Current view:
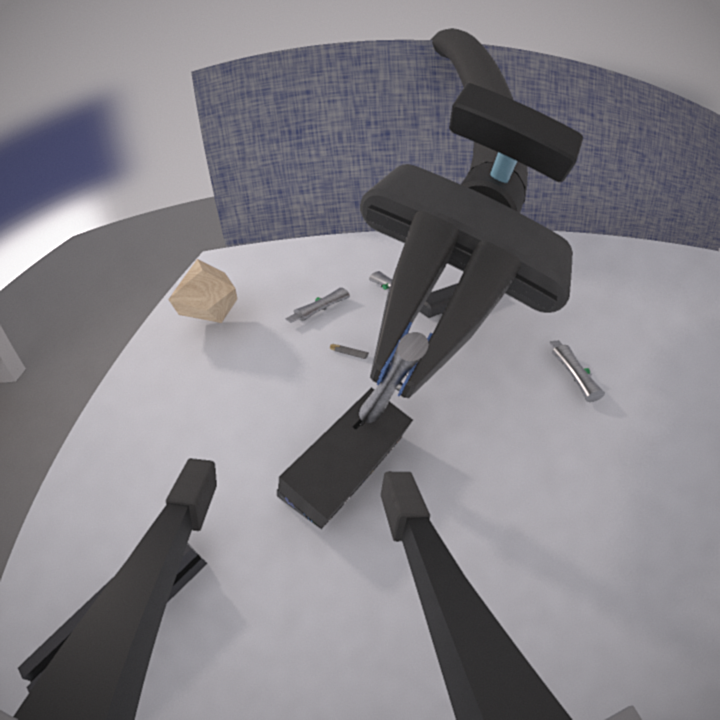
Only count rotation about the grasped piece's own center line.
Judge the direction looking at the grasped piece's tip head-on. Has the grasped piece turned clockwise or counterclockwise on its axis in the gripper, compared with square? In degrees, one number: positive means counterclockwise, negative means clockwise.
9.1
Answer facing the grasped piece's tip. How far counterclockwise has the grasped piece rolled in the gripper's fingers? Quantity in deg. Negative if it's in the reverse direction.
9.1
